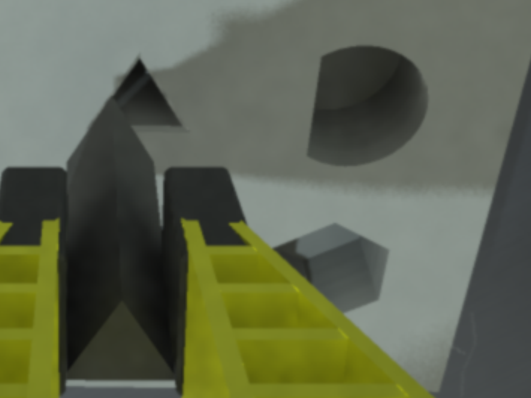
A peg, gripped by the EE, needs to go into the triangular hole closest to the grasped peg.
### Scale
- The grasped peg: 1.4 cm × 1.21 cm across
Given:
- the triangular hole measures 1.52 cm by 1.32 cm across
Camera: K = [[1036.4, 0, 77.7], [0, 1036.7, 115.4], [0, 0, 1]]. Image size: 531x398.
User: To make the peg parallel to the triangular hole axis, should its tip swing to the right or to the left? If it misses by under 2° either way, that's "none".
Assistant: none

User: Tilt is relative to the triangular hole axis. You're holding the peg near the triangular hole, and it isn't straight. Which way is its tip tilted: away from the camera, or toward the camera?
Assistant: away

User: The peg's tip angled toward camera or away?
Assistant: away

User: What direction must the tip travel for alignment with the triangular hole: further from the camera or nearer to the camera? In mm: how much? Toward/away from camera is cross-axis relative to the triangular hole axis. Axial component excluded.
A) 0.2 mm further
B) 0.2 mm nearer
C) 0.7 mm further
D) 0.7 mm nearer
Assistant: D

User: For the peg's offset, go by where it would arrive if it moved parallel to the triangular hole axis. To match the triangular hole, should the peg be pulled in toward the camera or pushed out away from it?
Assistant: Pulled in

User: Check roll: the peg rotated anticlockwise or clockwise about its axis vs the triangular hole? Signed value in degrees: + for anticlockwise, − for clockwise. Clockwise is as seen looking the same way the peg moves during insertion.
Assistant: 0.0

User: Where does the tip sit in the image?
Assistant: (110, 140)

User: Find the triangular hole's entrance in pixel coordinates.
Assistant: (138, 106)

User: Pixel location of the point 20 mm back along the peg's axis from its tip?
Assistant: (114, 211)

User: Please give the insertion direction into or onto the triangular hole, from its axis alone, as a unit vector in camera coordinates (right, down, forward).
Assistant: [0.02, -0.55, 0.84]

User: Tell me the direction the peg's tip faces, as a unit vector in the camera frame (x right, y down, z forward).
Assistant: [0.00, -0.49, 0.87]

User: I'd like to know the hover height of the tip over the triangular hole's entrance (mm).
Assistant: 8.6

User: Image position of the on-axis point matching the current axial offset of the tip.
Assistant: (139, 135)

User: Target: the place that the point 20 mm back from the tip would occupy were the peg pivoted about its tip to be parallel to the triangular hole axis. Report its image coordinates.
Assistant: (111, 220)
